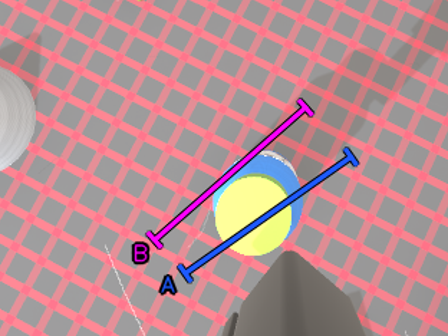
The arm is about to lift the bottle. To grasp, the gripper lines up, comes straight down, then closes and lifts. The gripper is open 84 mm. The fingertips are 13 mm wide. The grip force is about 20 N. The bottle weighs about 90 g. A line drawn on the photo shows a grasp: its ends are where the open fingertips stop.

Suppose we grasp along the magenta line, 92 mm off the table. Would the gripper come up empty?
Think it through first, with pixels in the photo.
Open fingertips: (154, 240) and (305, 107)
Way in: clear.
The fingers overlap it by 26 mm from their tips.
They meet a corner or a slope.
That's too steep for friction to hold.
Answer: Yes
